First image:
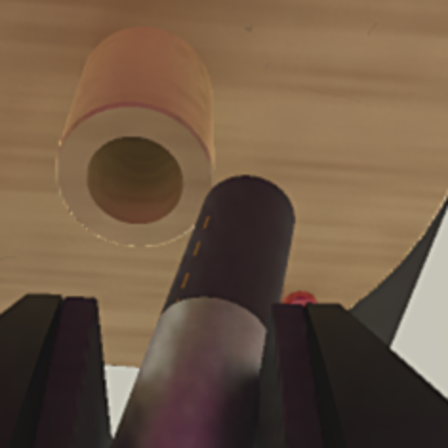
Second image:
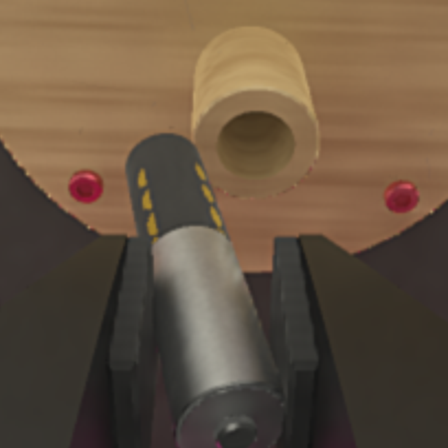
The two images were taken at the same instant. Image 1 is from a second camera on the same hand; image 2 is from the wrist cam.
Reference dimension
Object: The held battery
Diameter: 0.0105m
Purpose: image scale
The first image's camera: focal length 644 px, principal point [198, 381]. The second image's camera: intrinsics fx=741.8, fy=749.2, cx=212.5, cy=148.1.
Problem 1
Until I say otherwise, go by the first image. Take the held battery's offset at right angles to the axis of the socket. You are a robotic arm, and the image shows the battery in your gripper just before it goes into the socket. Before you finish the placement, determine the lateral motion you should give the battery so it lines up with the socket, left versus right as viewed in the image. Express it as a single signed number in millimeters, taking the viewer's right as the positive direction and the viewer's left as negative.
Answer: -13 mm
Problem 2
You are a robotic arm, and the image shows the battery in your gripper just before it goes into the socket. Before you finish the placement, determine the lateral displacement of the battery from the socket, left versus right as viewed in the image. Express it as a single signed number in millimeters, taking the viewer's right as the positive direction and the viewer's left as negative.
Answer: +13 mm
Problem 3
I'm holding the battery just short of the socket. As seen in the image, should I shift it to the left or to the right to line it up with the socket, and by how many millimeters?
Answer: To the left, 13 mm
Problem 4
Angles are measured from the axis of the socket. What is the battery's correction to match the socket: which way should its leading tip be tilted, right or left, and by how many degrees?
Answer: Left, 11 degrees
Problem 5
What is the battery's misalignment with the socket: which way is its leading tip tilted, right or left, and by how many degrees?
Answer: Right, 11 degrees
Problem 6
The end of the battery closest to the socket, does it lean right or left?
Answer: It leans right.
